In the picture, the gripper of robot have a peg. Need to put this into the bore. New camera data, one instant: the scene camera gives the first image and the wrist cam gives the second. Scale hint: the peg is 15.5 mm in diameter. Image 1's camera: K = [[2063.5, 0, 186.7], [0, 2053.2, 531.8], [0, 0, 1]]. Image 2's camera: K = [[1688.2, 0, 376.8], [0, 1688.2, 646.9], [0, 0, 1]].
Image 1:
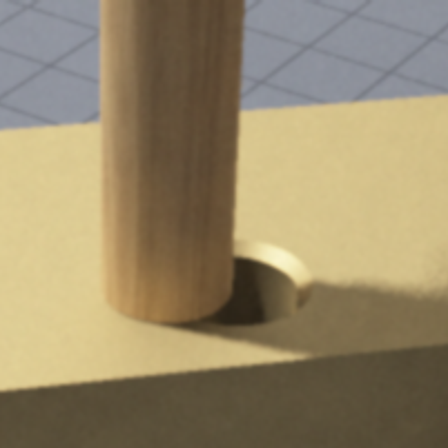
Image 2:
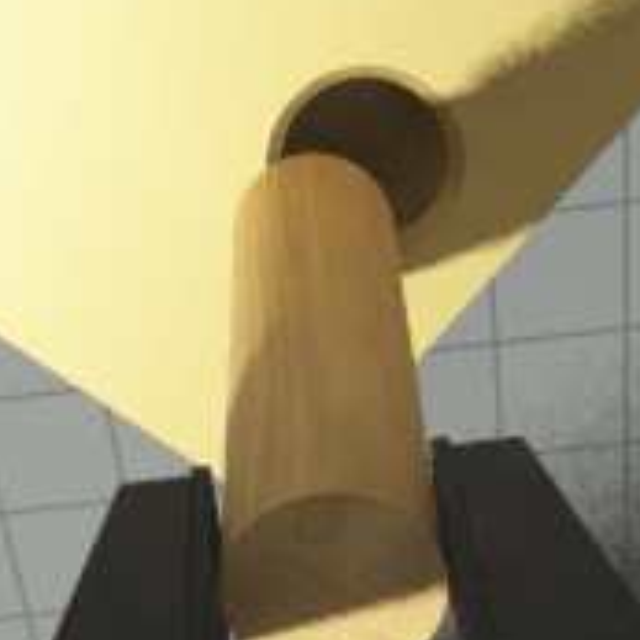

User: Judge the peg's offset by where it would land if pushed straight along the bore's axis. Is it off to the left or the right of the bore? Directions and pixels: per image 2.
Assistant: left
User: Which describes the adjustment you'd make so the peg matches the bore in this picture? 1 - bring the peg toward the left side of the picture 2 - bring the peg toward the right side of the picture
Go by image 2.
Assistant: 2
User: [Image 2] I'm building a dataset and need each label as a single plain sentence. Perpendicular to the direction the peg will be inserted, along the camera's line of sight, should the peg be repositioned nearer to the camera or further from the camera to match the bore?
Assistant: It should be repositioned nearer to the camera.
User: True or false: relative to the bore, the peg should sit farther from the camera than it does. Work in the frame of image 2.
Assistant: False
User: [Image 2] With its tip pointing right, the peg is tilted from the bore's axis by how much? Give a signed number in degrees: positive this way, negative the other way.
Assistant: 1
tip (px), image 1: (166, 286)
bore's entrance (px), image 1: (233, 281)
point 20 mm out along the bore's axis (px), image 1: (241, 131)
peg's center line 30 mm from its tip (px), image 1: (171, 53)
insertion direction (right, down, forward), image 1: [-0.04, 0.77, 0.64]
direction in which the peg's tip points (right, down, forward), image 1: [-0.03, 0.77, 0.64]
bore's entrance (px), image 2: (366, 166)
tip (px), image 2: (313, 231)
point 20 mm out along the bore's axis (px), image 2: (379, 250)
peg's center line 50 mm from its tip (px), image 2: (328, 499)
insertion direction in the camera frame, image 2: [-0.06, -0.59, 0.81]
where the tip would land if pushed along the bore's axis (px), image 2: (313, 230)
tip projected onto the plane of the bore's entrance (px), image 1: (166, 288)
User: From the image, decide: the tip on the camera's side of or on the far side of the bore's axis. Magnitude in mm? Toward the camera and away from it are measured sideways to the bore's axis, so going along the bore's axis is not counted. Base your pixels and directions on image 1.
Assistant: camera's side, 2.1 mm
